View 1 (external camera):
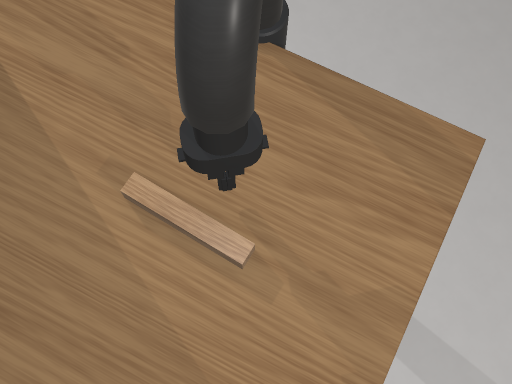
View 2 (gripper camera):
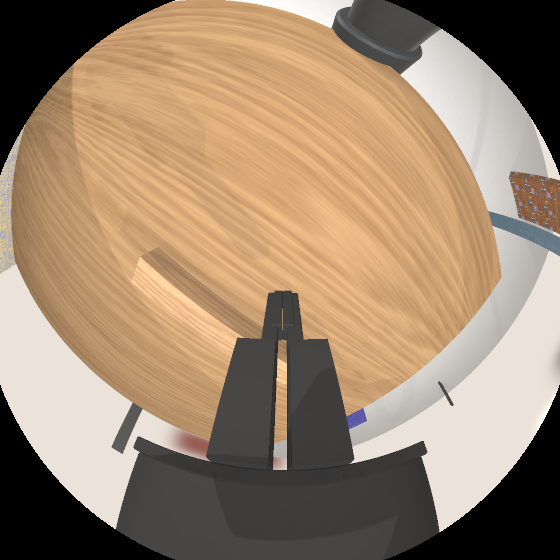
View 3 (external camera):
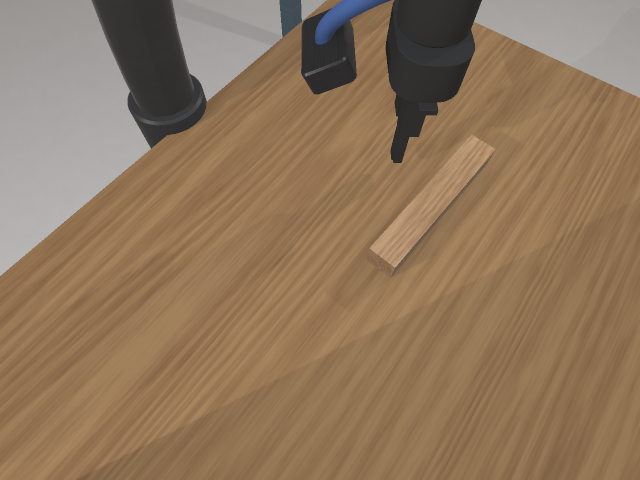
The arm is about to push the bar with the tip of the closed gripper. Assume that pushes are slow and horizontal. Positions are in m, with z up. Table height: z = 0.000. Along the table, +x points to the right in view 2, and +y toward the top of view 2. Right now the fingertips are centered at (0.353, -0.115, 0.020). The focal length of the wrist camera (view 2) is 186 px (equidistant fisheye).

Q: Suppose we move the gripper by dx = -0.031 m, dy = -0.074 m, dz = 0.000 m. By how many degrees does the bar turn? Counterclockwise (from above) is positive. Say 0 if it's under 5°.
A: -21

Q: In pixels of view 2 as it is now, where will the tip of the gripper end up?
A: (251, 359)

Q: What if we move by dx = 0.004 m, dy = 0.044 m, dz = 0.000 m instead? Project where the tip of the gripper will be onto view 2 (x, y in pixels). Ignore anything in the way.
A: (289, 241)

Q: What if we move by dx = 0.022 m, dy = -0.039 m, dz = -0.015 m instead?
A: (306, 324)

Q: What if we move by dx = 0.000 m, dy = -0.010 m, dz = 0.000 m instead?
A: (282, 308)

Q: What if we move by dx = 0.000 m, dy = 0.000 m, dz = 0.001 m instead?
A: (283, 298)
